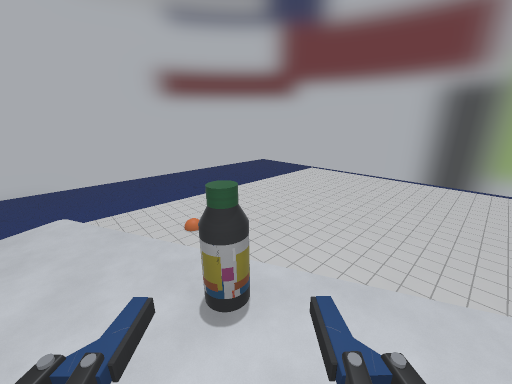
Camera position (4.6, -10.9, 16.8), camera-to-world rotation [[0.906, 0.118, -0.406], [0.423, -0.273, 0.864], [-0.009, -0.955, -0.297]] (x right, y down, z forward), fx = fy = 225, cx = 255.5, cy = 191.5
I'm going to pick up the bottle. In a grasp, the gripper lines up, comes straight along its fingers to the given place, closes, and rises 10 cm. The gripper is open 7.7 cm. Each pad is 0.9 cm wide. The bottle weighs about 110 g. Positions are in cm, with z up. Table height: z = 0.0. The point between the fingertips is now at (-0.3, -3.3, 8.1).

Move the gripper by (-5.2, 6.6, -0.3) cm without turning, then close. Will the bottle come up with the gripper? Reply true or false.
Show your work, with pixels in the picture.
Open fingertips: (173, 232) and (264, 231)
Their height above the table: 7.9 cm
Way in: clear.
The fingers overlap it by 0.6 cm from their tips.
They meet a corner or a slope.
That's too steep for friction to hold.
Answer: false

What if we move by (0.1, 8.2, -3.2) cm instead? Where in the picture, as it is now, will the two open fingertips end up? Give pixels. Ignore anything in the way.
(239, 267) and (329, 267)

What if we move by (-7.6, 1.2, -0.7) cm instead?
(90, 264) and (202, 263)

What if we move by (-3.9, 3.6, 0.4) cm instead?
(155, 245) and (265, 245)

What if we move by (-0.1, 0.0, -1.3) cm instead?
(156, 323) and (306, 322)
